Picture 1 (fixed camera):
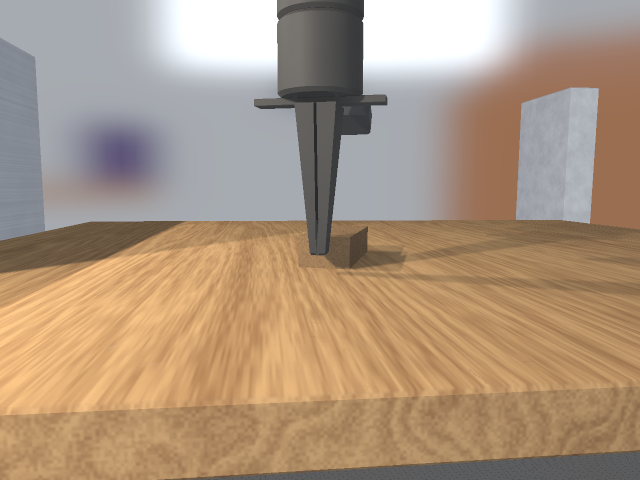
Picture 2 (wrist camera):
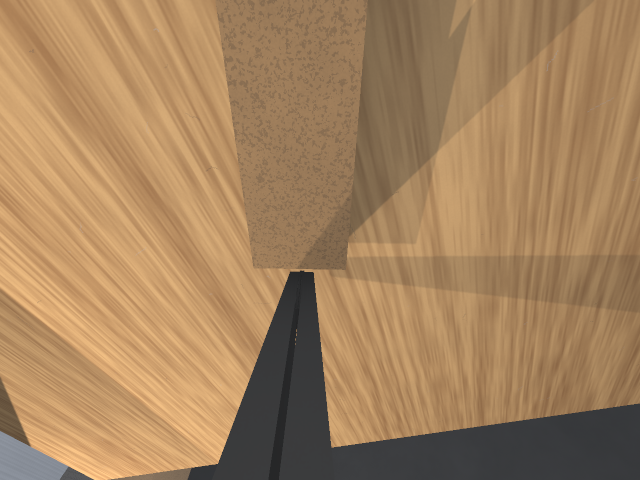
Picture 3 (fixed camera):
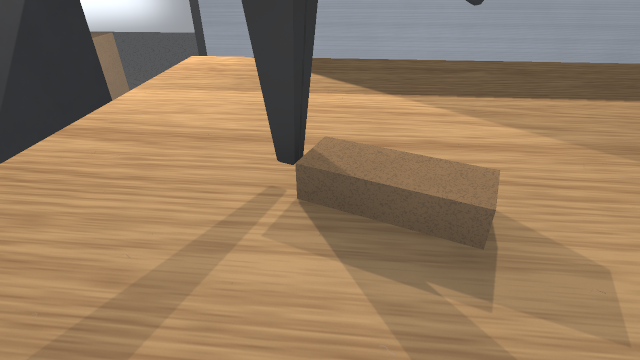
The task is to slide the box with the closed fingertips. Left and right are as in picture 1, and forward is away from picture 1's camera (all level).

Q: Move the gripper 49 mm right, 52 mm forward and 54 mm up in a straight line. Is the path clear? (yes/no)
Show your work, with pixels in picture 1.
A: Path of the gripper's tip: (319, 254) to (370, 190)
Height above the table: 15 mm to 69 mm
After 15 mm, a finger hits the box at (329, 236).
Answer: no
